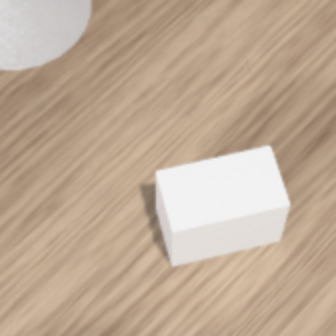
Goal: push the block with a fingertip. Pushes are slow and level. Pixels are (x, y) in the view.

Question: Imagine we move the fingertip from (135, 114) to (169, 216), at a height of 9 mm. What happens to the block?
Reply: It slides, and turns counterclockwise by about 40° (seen from above).
